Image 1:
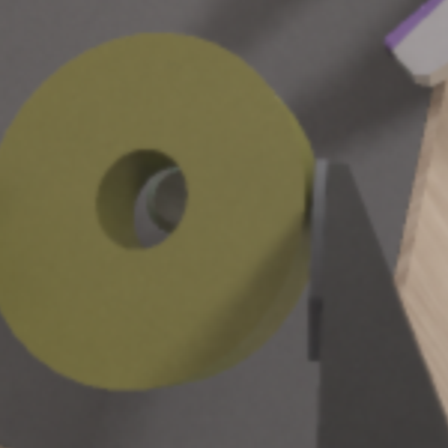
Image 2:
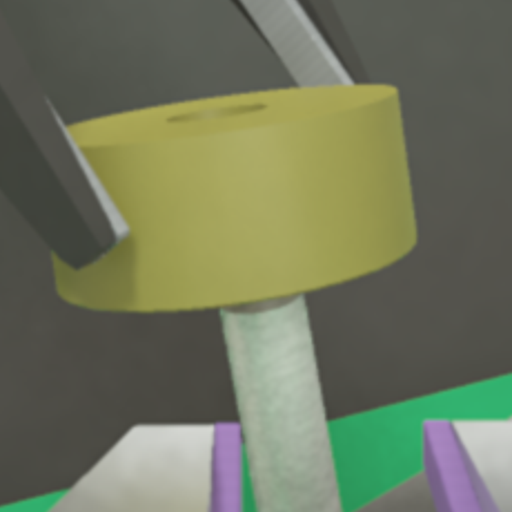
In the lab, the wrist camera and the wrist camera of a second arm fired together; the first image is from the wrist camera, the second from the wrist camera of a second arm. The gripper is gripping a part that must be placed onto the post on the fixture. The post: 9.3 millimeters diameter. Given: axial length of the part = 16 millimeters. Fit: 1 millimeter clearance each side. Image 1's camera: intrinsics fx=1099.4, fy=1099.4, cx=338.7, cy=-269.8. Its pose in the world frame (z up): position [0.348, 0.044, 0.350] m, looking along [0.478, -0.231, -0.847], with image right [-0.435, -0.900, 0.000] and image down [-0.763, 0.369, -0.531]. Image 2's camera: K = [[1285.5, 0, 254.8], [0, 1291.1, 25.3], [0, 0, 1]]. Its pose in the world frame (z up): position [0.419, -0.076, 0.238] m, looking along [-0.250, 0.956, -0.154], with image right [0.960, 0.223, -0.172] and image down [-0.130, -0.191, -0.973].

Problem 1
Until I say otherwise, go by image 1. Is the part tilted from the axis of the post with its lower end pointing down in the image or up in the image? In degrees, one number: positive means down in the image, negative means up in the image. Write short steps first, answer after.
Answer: Lower end at (175, 212)
10 mm back along its center line: (155, 204)
If it were straight, that would be at (165, 199)
The difference has a component of 4.3 px down in the image
At about 8.63 px/mm, that's 4.3 / 8.63 = 0.5 mm
Its tail end leans asin(0.5 / 10) = 3° that way, so its lower end points up in the image
=> -3

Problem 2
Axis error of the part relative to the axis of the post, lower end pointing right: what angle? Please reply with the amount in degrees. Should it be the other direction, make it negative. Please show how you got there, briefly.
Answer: Lower end at (175, 212)
10 mm back along its center line: (155, 204)
If it were straight, that would be at (165, 199)
The difference has a component of 9.3 px left
At about 8.0 px/mm, that's 9.3 / 8.0 = 1.2 mm
Its tail end leans asin(1.2 / 10) = 7° that way, so its lower end points right
=> +7

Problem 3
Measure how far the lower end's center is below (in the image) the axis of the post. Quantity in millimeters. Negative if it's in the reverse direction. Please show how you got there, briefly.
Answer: Lower end at (175, 212), post at (178, 196)
Gap along the axis ≈ 2.6 mm
Pushed straight on, it lands at (177, 215)
Its miss has a component of 19.5 px down in the image
Scale that way ≈ 7.98 px/mm
Offset = 19.5 / 7.98 = 2.4 mm
=> +2.4
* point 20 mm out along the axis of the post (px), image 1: (158, 167)
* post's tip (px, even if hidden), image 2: (258, 285)
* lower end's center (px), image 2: (237, 261)
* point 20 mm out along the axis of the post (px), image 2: (226, 107)
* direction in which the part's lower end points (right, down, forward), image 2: [0.14, 0.99, 0.03]
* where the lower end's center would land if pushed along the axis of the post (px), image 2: (241, 283)

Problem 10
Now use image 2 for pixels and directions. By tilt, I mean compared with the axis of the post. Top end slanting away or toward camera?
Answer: away

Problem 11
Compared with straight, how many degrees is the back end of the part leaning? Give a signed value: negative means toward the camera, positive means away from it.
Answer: +7°
